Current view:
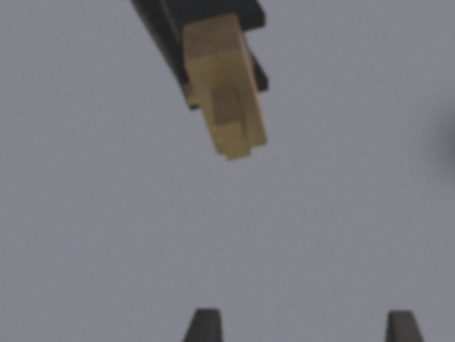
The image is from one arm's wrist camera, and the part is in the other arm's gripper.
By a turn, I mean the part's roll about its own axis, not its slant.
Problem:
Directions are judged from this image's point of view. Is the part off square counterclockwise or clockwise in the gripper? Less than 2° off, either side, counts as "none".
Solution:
counterclockwise
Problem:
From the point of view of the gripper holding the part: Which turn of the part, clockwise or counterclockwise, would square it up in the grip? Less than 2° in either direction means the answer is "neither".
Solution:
counterclockwise
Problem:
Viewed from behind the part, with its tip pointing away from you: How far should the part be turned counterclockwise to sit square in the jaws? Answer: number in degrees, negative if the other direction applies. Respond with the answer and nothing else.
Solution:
8.9
